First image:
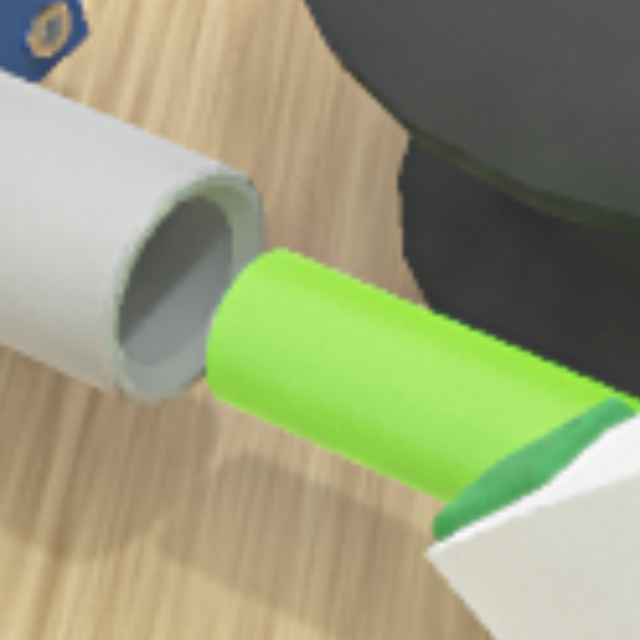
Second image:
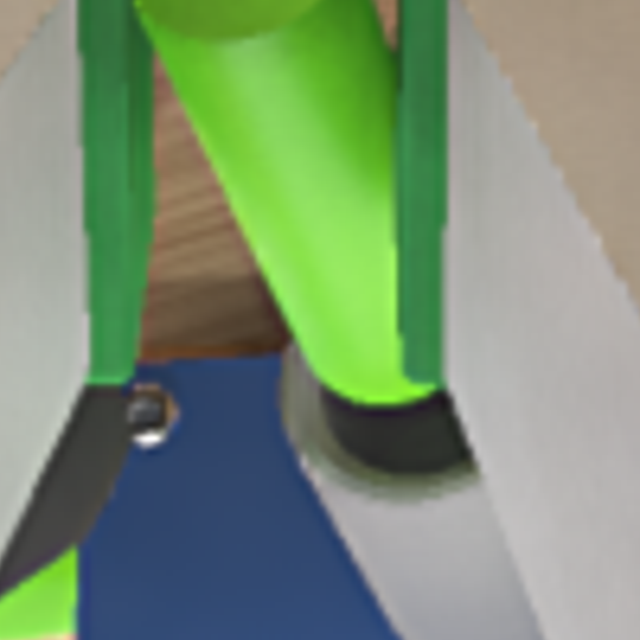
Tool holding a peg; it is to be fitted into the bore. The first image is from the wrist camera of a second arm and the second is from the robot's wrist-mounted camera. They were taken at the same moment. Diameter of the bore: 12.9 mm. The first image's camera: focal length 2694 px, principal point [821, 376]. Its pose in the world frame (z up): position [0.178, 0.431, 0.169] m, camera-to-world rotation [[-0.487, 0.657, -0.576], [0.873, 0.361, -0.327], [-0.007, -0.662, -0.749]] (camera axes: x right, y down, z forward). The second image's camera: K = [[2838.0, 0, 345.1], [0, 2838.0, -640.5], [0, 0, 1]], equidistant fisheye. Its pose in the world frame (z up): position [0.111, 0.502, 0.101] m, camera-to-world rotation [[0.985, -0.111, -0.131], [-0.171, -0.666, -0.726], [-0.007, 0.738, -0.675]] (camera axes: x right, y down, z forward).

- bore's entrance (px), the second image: [413, 379]
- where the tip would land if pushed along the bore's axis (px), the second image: [400, 348]
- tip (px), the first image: [258, 327]
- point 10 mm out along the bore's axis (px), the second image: [389, 322]
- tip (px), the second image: [388, 320]
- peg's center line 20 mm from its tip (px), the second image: [334, 190]
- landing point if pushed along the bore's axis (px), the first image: [204, 303]
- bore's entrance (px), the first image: [190, 288]
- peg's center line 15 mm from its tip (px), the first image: [431, 404]
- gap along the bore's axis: 4.9 mm
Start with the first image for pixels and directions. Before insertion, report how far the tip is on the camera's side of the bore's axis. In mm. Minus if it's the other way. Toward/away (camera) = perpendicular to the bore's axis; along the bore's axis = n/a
-2.4
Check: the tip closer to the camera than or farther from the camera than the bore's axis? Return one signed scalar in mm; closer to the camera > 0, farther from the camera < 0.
-2.4
